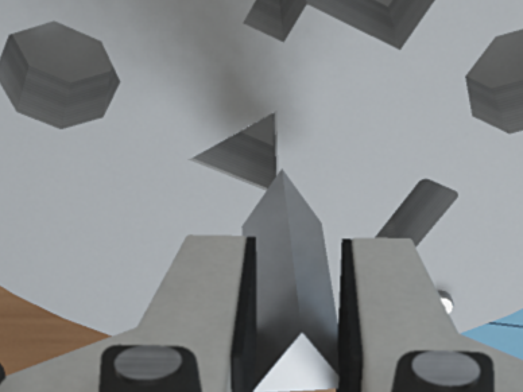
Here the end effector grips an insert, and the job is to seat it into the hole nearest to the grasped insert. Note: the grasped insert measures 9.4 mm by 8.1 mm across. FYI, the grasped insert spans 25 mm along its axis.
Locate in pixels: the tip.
(281, 206)
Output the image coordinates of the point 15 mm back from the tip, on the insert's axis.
(292, 297)
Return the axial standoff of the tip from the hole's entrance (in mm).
7
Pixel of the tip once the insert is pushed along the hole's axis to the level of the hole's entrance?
(278, 167)
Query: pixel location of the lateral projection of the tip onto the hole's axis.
(249, 195)
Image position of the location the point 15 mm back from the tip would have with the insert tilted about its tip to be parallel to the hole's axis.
(289, 297)
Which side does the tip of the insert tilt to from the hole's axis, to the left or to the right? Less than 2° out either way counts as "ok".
ok
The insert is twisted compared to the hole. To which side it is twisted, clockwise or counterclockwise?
Counterclockwise
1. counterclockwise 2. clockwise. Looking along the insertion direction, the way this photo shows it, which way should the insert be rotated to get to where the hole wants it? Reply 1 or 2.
2
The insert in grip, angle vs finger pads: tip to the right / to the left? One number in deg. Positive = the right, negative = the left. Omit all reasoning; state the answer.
-6
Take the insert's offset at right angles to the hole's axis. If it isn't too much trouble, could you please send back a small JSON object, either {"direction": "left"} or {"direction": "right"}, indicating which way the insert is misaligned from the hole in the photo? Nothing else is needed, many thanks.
{"direction": "right"}
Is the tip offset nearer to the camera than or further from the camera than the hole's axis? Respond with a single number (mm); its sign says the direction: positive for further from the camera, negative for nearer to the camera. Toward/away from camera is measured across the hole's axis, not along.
2
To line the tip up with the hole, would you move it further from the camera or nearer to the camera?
nearer
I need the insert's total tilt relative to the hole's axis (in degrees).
1
